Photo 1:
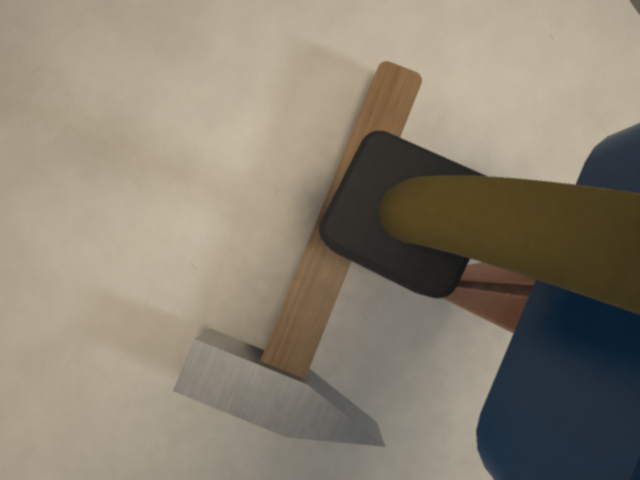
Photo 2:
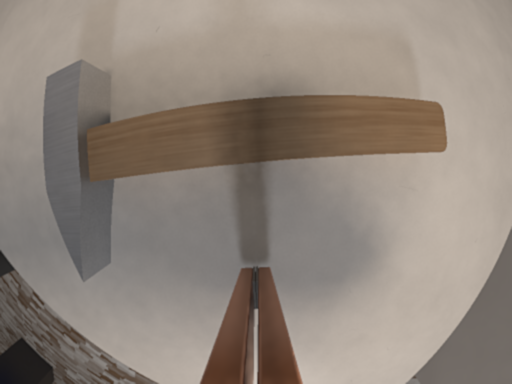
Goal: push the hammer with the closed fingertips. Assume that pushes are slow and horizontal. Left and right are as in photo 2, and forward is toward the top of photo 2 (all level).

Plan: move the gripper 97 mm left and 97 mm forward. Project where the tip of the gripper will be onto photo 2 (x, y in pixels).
[84, 98]

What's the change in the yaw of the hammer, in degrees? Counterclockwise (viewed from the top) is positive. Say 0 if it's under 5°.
58
